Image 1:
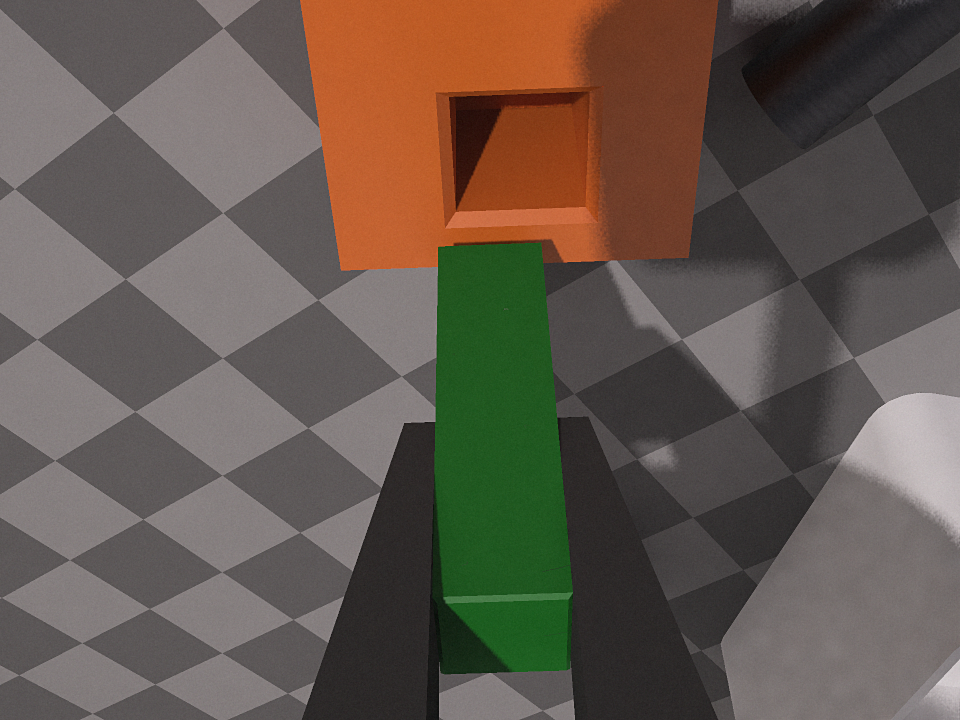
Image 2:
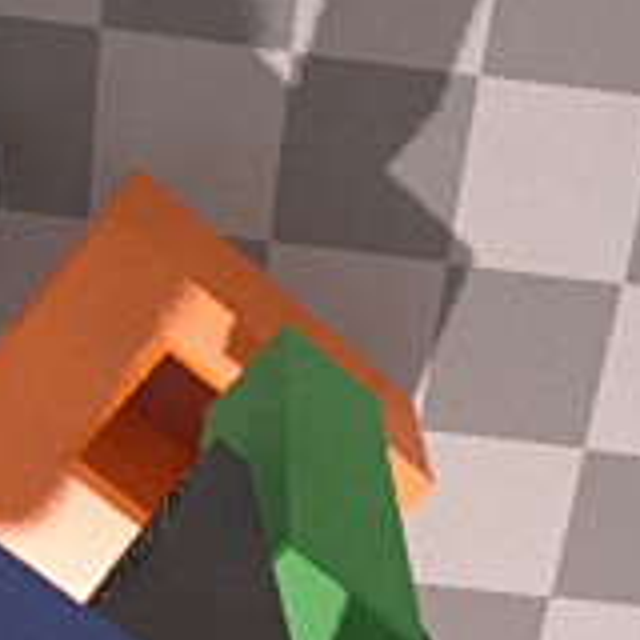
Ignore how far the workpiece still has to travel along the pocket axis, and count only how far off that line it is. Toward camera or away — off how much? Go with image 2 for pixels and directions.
11.5 mm toward the camera.

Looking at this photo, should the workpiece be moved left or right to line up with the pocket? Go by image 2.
It should be moved left.

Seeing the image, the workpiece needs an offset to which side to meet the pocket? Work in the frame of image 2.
The left

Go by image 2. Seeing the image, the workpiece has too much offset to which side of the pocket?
The right
